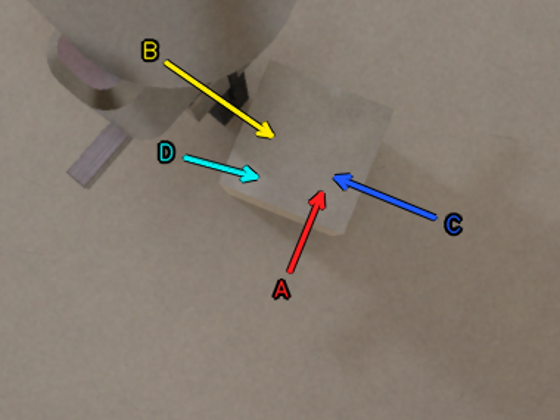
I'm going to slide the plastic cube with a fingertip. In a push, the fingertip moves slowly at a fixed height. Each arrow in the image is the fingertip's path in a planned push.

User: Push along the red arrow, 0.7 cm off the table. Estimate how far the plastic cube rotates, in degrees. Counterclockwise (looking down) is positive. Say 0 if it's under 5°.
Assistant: 21

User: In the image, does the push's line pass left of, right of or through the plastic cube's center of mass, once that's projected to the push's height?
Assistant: Right of it

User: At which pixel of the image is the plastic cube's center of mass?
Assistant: (303, 156)

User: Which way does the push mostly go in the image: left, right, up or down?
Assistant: up

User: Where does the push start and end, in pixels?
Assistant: From (289, 271) to (321, 194)
